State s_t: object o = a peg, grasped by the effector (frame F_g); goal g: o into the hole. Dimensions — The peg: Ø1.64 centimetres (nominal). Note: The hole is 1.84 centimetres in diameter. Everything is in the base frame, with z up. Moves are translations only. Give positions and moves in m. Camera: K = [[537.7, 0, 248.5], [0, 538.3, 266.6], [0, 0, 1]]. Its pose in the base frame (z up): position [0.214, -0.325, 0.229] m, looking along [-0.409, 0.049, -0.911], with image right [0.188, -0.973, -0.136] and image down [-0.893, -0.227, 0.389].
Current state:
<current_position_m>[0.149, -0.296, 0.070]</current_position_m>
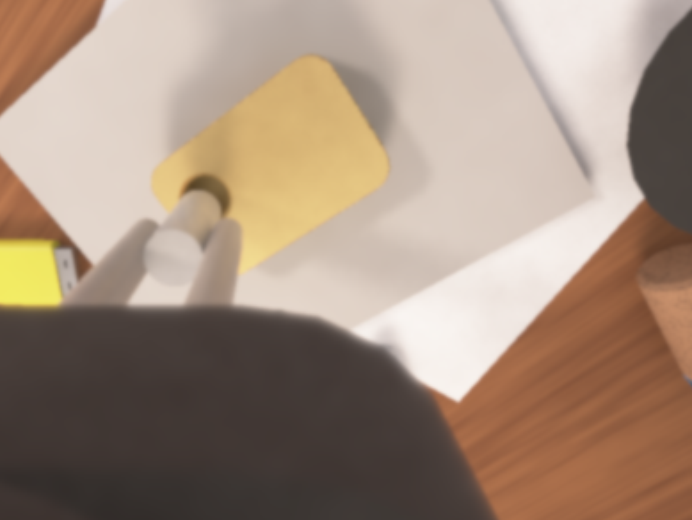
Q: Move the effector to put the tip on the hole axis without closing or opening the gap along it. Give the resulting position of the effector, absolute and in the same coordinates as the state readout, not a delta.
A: [0.150, -0.296, 0.070]
